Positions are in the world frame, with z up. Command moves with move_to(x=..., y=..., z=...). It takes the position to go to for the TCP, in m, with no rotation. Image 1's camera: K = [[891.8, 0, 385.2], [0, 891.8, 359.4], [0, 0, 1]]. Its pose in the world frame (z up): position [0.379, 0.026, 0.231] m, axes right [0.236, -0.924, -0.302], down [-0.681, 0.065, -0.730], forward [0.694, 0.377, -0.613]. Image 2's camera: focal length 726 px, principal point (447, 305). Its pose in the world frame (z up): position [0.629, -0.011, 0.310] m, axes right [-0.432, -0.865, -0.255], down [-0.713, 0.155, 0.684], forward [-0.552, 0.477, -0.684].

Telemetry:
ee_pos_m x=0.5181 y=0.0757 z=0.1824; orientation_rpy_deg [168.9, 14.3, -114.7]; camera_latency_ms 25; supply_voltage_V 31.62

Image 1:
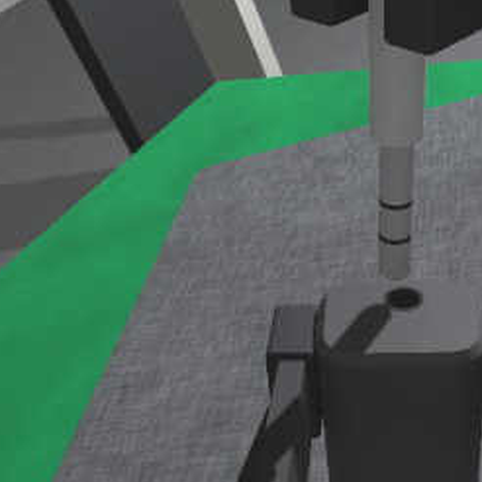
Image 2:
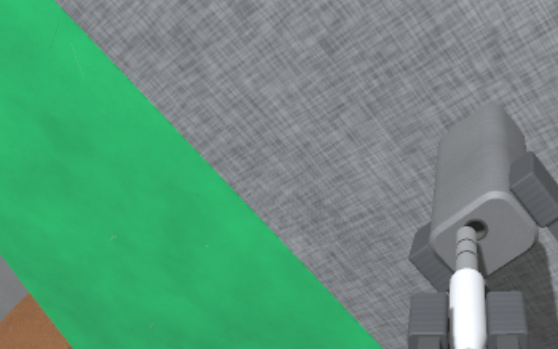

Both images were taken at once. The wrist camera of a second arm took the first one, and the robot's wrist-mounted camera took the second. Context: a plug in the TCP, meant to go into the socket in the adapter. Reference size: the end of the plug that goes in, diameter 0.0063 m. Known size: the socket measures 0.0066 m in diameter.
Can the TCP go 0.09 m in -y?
move_to(x=0.5181, y=-0.0143, z=0.1824)
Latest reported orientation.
[168.9, 14.3, -114.7]
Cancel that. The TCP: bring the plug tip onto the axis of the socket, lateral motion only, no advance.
move_to(x=0.5160, y=0.0735, z=0.1819)
